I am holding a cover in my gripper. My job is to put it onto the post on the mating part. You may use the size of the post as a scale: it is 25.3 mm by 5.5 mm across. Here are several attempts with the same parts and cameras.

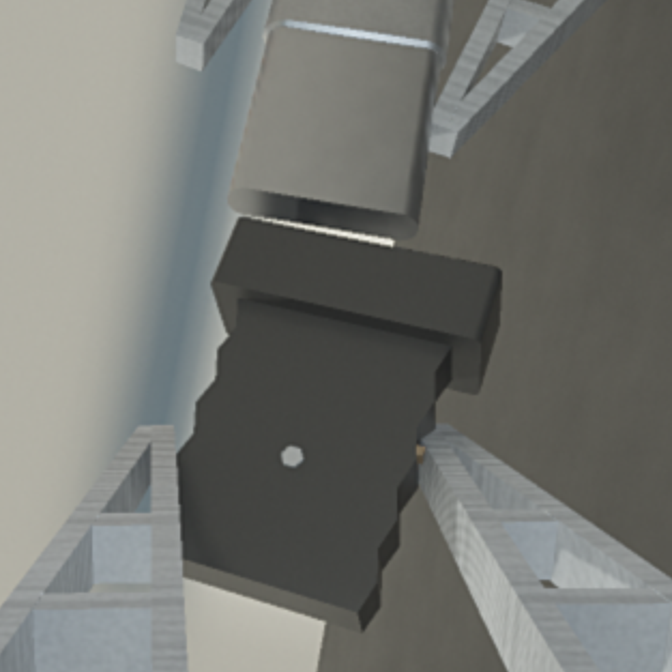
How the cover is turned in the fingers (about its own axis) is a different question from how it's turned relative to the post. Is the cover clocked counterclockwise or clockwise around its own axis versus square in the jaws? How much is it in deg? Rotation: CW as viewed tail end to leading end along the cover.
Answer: 13.2° counterclockwise
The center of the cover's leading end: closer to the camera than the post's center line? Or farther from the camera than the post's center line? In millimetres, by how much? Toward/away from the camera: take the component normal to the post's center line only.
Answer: 1.9 mm farther
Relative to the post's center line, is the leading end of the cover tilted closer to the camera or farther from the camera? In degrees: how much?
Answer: 8.0° closer
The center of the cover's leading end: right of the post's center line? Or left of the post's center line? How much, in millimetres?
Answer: 7.2 mm right
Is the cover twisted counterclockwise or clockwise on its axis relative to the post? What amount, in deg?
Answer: 10.3° counterclockwise
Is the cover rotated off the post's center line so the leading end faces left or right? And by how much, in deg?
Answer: 8.9° right

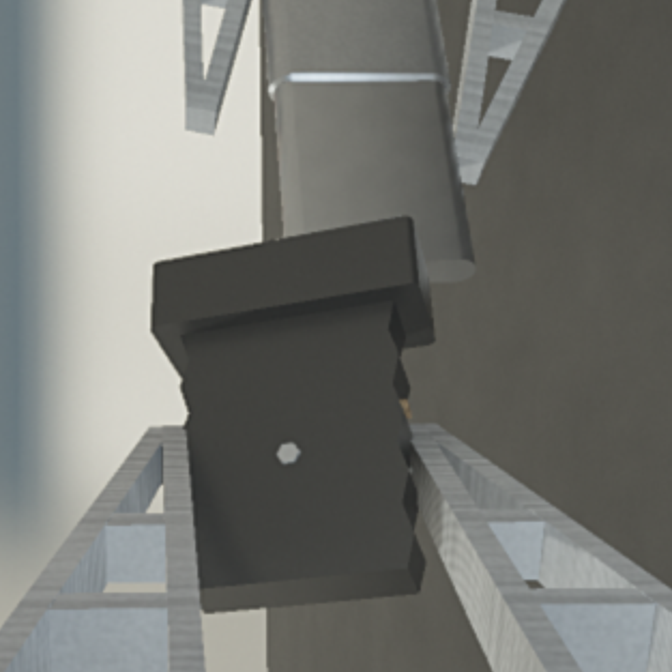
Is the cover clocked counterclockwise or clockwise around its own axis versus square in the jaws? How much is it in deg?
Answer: 19.4° counterclockwise
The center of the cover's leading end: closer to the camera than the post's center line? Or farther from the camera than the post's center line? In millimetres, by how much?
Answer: 4.1 mm closer
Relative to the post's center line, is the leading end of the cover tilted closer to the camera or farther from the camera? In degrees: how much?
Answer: 2.2° farther
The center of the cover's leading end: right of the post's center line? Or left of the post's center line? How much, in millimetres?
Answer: 11.8 mm left
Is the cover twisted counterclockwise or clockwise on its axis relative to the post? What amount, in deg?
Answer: 19.5° counterclockwise
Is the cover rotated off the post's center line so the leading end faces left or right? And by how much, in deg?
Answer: 1.8° right
